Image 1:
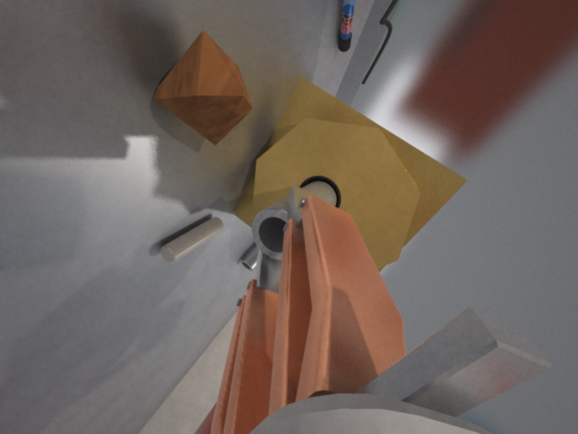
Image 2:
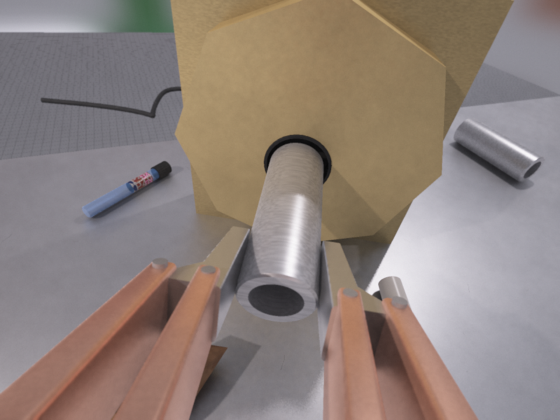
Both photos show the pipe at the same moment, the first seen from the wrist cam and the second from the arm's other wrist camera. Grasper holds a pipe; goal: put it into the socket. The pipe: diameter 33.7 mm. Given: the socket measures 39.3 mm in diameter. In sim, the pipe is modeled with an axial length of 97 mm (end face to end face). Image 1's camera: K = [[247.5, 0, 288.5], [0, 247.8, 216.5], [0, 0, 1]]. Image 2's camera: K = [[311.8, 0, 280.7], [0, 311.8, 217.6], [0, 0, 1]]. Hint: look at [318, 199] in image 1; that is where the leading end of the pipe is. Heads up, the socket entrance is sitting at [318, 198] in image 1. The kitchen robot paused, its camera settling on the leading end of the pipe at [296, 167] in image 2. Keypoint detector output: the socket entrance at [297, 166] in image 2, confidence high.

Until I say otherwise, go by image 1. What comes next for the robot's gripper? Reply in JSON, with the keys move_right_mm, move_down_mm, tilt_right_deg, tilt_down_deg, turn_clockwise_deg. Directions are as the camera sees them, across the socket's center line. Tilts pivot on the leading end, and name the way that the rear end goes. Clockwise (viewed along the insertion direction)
{"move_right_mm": -1.0, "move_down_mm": -0.1, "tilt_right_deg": 0, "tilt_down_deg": 0, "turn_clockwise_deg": 0}
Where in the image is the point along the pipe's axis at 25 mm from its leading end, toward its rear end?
[310, 205]
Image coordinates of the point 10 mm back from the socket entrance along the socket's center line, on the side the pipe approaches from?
[315, 200]
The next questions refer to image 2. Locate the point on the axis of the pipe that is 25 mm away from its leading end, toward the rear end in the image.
[292, 191]
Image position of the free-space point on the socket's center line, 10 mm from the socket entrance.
[295, 175]
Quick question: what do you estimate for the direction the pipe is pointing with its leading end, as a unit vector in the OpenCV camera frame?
[0.12, -0.67, 0.73]
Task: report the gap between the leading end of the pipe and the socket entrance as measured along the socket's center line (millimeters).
1.9
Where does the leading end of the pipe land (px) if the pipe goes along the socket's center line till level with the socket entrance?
[296, 165]
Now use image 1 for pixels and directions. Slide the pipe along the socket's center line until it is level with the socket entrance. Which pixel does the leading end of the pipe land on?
[319, 198]
